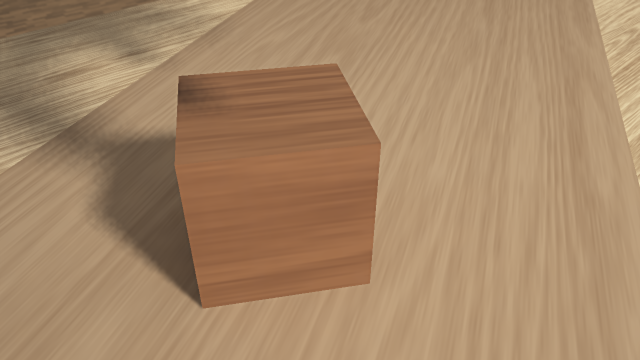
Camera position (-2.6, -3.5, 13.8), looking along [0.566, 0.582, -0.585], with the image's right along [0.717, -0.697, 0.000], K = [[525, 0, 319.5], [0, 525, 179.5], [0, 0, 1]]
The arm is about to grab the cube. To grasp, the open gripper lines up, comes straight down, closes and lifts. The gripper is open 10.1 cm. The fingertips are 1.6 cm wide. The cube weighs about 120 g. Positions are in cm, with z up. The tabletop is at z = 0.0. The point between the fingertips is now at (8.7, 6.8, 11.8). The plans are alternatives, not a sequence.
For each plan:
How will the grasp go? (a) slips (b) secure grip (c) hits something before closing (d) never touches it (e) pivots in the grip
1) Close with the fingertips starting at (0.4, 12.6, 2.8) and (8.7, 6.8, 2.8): c
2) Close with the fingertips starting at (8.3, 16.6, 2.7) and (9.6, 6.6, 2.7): c
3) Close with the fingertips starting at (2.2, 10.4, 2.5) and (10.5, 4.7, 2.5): b
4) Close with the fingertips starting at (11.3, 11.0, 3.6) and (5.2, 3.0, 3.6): b
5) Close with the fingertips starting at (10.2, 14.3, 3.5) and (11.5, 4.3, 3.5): a
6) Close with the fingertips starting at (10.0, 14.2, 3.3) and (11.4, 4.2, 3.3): a
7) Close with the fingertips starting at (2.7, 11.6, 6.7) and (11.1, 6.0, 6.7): d
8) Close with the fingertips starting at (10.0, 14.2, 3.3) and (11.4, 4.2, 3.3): a
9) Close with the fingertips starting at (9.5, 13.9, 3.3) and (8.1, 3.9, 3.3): b
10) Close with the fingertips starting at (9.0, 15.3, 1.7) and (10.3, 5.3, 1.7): a
